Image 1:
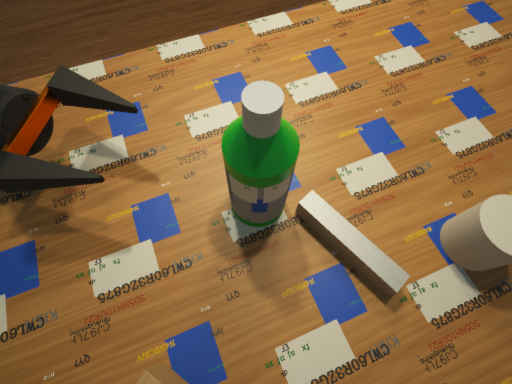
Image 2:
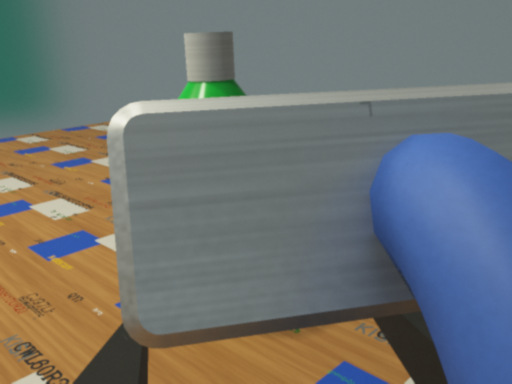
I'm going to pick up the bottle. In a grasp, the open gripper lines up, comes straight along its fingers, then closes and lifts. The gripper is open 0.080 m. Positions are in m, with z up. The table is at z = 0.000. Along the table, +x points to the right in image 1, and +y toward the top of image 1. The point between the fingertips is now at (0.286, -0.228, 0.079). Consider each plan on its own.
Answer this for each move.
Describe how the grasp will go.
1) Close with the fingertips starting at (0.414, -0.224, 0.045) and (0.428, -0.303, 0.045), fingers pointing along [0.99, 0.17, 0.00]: It's held firmly, and lifts cleanly.
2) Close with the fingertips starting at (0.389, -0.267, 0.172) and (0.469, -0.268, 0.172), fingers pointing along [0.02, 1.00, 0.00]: It slips out as the fingers close.
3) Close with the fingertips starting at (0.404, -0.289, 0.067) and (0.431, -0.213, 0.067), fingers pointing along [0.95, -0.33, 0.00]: It's held firmly, and lifts cleanly.
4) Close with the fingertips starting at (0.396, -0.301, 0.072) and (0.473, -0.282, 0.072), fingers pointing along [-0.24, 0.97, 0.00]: The fingers miss it, and close on air.
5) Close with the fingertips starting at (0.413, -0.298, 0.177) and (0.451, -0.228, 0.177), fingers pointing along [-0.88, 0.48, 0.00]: It slips out as the fingers close.
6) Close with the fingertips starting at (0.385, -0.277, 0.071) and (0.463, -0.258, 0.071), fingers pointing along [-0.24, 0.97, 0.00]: It's held firmly, and lifts cleanly.
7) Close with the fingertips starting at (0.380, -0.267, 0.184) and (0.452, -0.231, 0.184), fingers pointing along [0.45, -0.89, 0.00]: The fingers miss it, and close on air.
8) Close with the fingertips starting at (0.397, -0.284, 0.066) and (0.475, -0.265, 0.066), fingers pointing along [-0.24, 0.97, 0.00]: It slips out as the fingers close.
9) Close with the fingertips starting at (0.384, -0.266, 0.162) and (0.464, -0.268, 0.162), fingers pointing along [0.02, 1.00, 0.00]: It slips out as the fingers close.
